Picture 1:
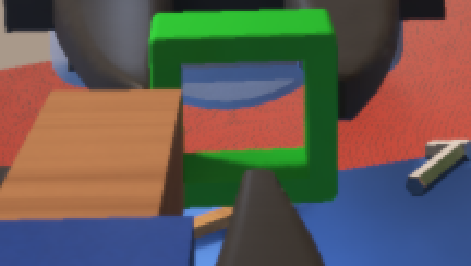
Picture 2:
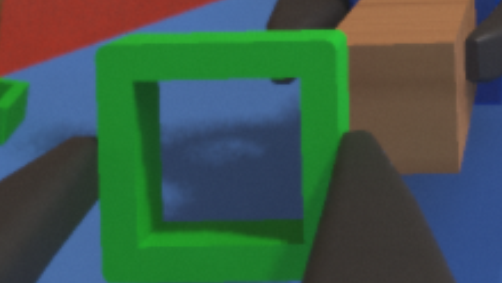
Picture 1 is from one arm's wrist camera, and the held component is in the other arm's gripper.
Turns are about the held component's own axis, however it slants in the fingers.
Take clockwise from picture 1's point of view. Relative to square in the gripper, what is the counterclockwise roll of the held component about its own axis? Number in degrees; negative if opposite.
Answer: 0.0
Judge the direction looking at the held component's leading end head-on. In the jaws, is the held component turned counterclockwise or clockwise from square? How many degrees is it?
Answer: 0.0°
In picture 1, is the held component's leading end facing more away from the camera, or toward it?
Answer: Toward
